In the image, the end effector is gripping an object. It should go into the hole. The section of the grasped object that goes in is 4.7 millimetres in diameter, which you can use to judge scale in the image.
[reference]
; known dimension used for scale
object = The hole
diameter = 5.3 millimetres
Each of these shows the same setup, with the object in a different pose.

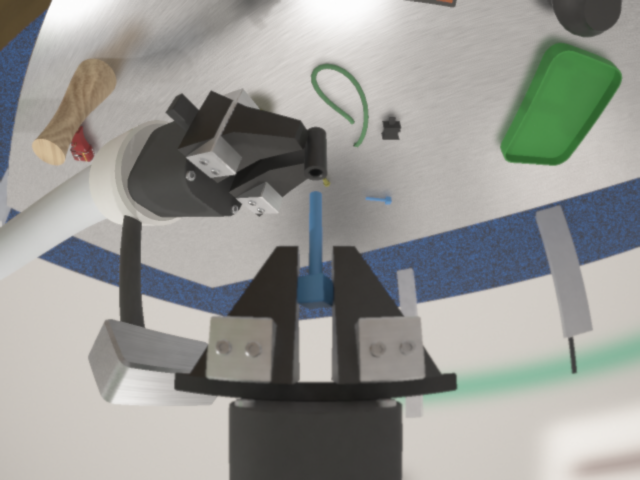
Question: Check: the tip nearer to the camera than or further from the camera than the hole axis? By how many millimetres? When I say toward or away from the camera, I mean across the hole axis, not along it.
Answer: 0.0 mm
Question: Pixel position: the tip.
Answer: [315, 194]

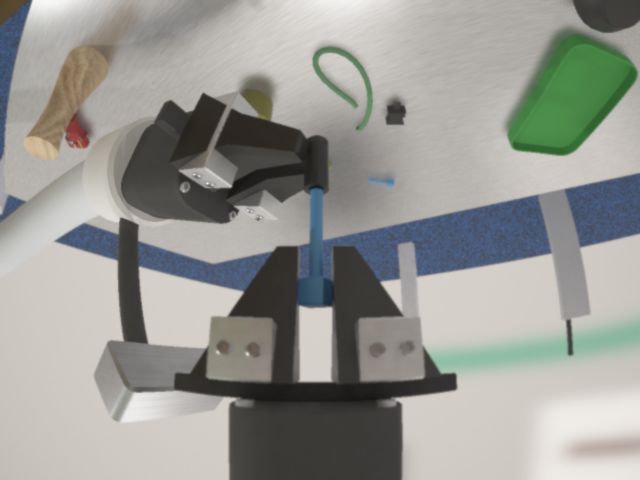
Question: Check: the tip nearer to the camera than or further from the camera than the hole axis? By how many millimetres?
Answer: further, 0.1 mm
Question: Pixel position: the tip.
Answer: [316, 191]

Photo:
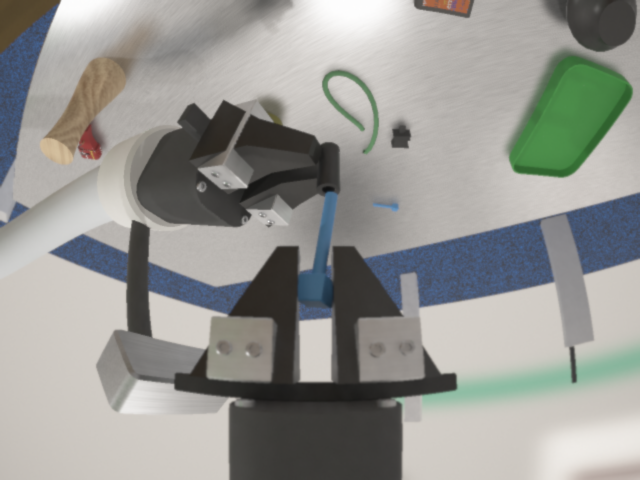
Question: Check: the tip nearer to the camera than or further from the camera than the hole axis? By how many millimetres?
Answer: nearer, 3.1 mm
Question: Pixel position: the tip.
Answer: [331, 195]

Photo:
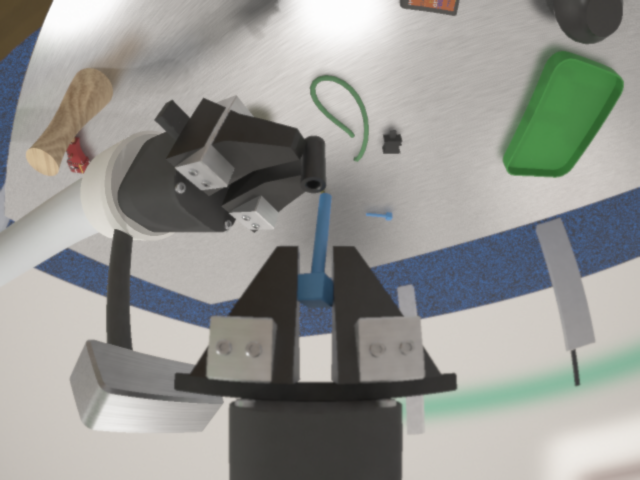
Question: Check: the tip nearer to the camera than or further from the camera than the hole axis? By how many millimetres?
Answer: further, 6.5 mm
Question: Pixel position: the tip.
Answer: [325, 196]

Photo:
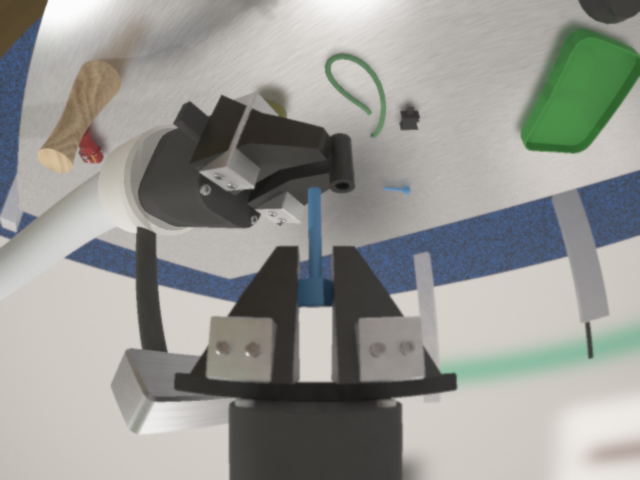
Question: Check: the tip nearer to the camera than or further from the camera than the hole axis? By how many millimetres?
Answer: further, 1.2 mm
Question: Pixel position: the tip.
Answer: [314, 190]

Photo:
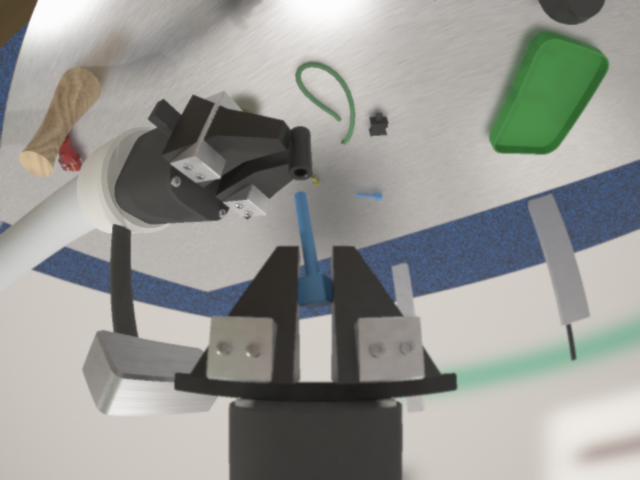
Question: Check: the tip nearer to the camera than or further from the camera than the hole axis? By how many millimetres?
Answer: further, 1.1 mm
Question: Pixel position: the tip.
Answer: [300, 194]

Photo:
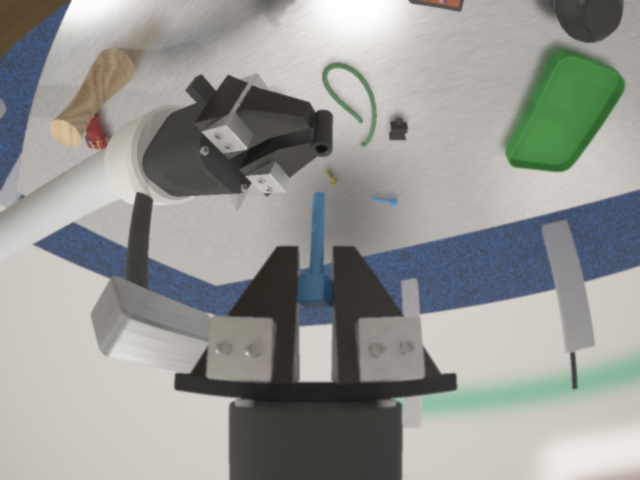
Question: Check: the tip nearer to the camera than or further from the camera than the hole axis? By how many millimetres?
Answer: 0.0 mm
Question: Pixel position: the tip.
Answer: [319, 195]

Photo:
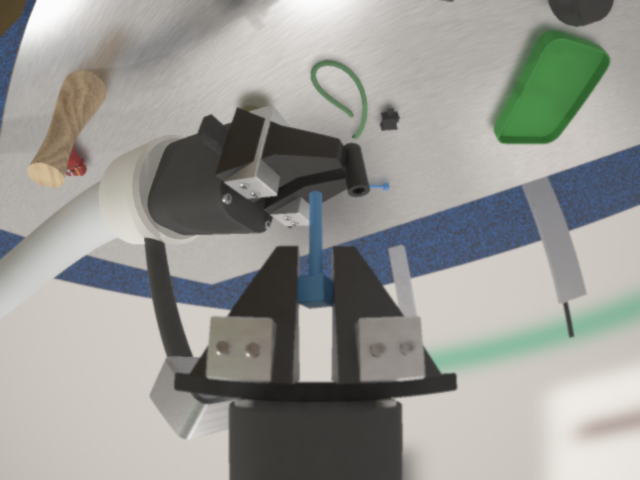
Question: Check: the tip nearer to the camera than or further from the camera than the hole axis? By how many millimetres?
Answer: nearer, 10.2 mm
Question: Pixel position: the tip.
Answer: [315, 194]
